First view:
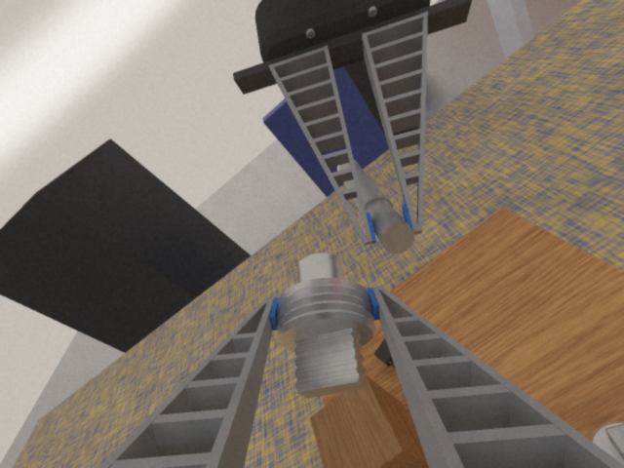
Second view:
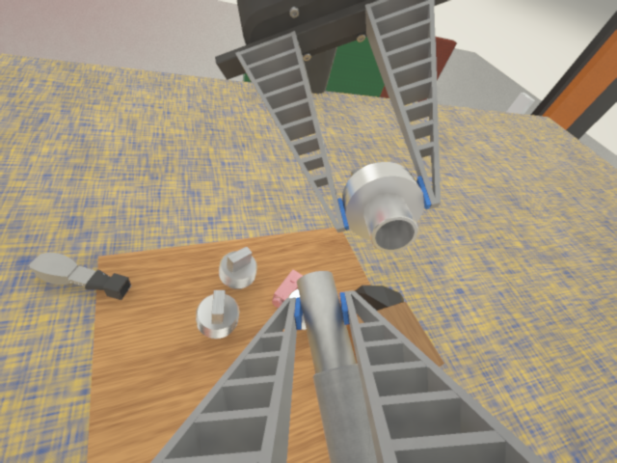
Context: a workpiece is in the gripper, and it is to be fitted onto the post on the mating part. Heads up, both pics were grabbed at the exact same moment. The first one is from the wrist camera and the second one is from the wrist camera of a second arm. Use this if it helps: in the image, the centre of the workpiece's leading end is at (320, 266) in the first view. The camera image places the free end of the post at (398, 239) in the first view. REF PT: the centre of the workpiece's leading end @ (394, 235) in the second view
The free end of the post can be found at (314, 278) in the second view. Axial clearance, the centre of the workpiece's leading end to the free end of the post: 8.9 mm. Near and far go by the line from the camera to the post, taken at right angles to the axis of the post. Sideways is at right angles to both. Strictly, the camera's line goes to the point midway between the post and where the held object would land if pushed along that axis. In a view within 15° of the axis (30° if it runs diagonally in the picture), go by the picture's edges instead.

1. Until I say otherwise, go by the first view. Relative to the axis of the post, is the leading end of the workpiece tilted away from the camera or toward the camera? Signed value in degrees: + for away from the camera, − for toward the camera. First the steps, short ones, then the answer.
Leading end at (320, 266)
30 mm back along its center line: (326, 335)
If it were straight, that would be at (328, 312)
The difference has a component of 25.6 px away from the camera
At about 2.3 px/mm, that's 25.6 / 2.3 = 11.1 mm
Its back end leans asin(11.1 / 30) = 22° that way, so its leading end points toward the camera
=> -22
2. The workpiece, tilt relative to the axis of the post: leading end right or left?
Right
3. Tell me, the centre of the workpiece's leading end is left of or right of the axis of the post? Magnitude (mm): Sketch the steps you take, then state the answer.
Leading end at (320, 266), post at (398, 239)
Gap along the axis ≈ 8.9 mm
Pushed straight on, it lands at (318, 256)
Its miss has a component of 79.9 px left
Scale that way ≈ 2.26 px/mm
Offset = 79.9 / 2.26 = 35.4 mm
=> Left, 35.4 mm
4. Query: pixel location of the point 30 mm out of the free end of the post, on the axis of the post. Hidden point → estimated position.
(424, 276)
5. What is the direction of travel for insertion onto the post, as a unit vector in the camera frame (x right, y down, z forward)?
[-0.06, -0.42, 0.90]
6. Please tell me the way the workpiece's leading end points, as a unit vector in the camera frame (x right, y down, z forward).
[-0.06, -0.75, 0.65]
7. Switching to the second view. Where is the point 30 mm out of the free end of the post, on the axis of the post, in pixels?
(299, 216)
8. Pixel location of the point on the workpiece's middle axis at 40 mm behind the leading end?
(374, 184)
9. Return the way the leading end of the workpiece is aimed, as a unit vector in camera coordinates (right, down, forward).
[0.04, 0.63, -0.77]
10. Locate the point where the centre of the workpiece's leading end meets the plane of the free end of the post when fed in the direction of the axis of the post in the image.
(402, 254)
